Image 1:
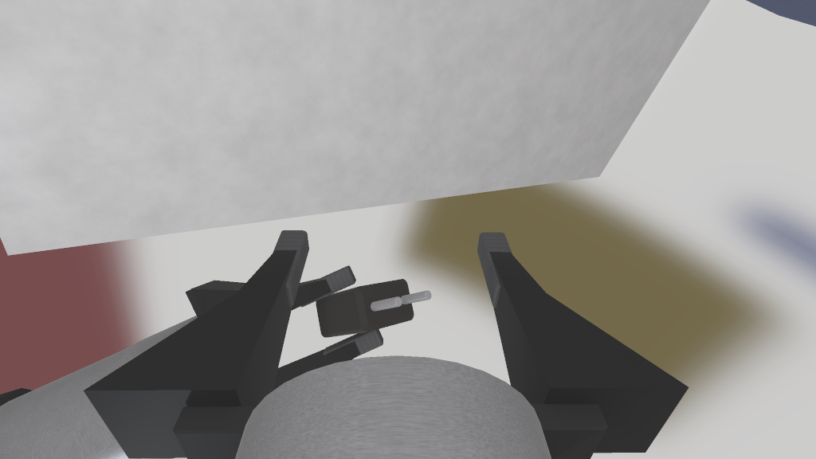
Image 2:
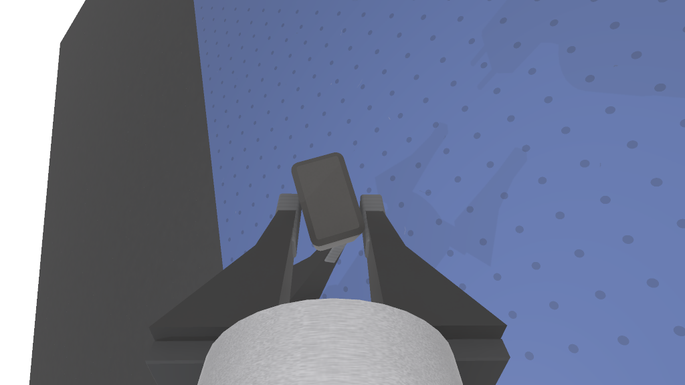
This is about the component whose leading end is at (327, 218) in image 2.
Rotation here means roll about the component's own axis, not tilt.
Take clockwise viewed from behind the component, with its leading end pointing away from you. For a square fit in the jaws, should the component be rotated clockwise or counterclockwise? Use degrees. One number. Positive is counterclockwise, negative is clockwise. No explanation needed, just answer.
-17
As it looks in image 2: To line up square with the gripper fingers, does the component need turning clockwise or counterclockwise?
clockwise
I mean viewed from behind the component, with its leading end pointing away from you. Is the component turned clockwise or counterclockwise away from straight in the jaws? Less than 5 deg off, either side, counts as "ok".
counterclockwise
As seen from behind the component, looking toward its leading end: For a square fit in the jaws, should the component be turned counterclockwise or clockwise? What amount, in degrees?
17 deg clockwise
